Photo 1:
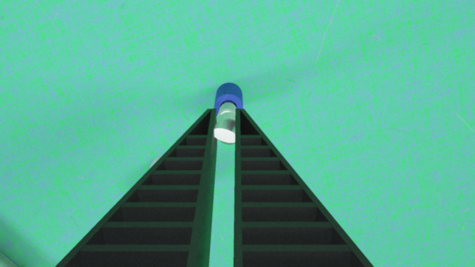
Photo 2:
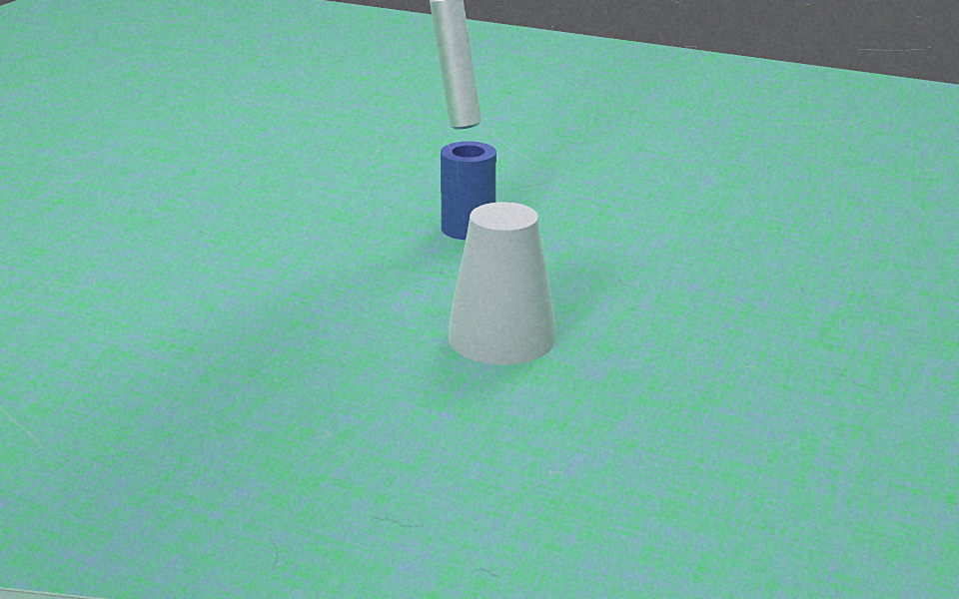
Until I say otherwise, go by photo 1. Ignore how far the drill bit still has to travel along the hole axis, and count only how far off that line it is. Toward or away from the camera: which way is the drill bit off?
Toward the camera
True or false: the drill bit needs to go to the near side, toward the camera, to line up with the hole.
False
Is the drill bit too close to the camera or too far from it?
Too close
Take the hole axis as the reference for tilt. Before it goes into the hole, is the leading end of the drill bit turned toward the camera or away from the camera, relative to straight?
away
